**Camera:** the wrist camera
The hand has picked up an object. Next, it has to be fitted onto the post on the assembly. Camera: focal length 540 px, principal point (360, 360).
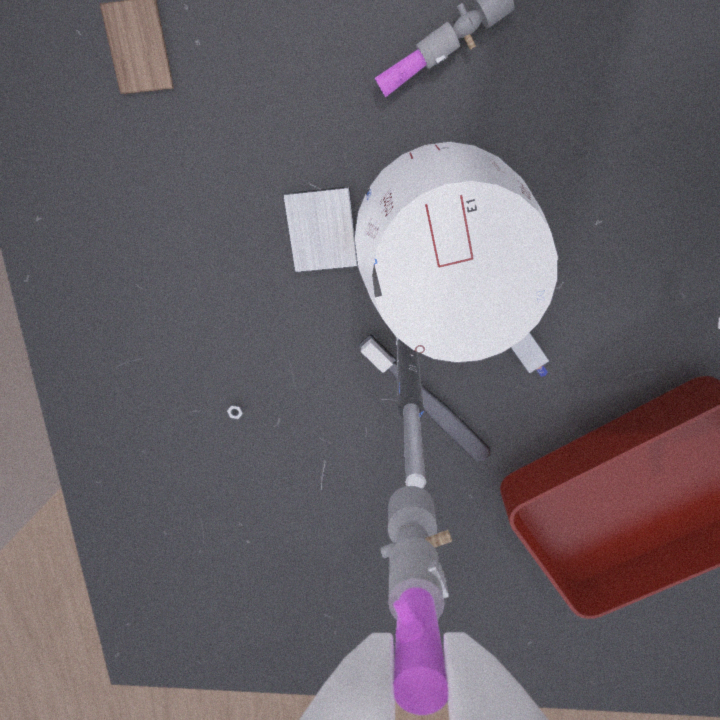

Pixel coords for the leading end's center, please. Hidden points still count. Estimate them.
(411, 506)
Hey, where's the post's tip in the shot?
(415, 483)
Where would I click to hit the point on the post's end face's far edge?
(416, 490)
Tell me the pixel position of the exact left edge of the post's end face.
(407, 483)
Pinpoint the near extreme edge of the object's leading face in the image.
(410, 485)
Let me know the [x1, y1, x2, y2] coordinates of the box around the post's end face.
[407, 476, 423, 490]
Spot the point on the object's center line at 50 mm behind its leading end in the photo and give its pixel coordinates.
(416, 600)
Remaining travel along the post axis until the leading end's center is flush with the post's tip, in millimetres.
28 mm
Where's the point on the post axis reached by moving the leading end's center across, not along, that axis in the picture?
(418, 530)
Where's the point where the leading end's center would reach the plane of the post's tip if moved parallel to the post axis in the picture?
(409, 461)
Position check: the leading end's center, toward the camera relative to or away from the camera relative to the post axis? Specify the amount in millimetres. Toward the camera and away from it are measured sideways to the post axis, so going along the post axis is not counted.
Toward, 10 mm
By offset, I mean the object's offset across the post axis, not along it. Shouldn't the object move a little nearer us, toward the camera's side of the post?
No
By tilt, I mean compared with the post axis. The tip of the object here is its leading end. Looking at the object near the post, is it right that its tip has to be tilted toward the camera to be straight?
Yes
